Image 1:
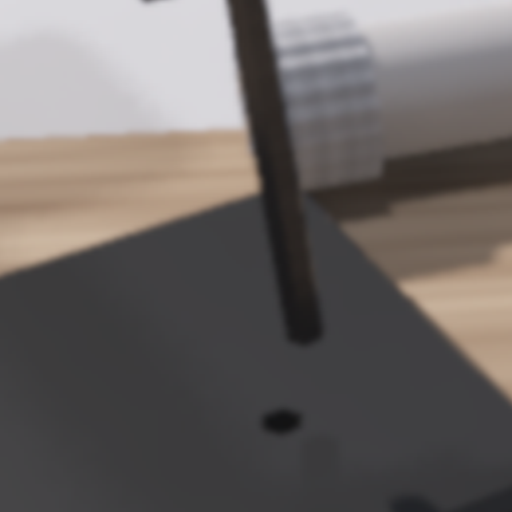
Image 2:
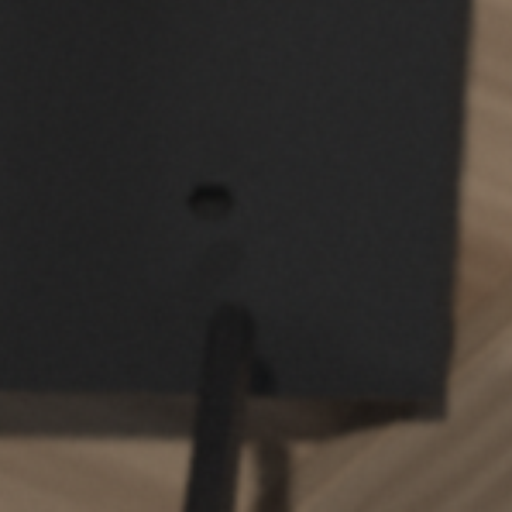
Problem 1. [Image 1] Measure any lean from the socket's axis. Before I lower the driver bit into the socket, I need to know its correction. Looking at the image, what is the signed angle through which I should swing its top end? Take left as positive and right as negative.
-4°
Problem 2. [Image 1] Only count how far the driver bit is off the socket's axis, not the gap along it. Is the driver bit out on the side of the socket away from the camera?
No
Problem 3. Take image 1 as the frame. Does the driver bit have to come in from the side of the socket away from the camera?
No
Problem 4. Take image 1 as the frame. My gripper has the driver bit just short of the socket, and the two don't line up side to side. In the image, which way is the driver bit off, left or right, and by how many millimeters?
Right, 3 mm
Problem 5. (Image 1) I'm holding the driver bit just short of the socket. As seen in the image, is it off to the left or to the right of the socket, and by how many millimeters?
To the right, 3 mm
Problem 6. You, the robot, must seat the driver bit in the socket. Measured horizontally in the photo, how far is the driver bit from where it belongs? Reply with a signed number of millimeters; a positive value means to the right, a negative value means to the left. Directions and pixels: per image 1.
+3 mm
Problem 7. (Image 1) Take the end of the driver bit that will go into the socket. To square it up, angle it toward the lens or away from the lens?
Toward the lens
